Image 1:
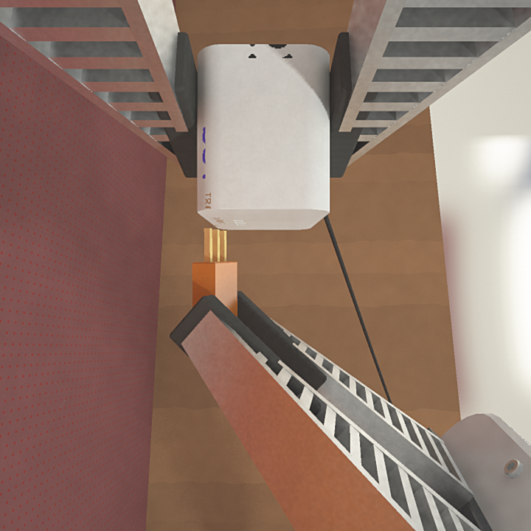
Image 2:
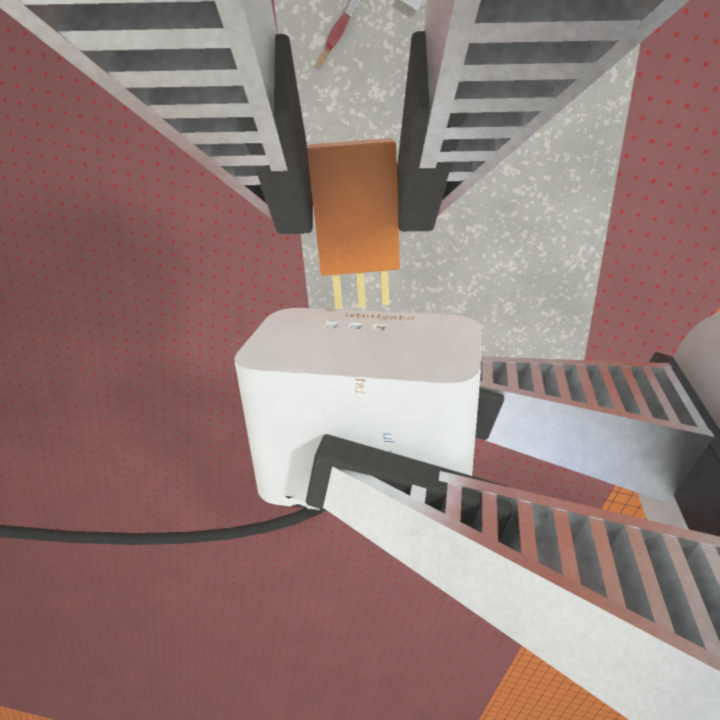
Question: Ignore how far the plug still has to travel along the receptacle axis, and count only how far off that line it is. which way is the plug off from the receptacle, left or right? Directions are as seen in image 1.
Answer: left
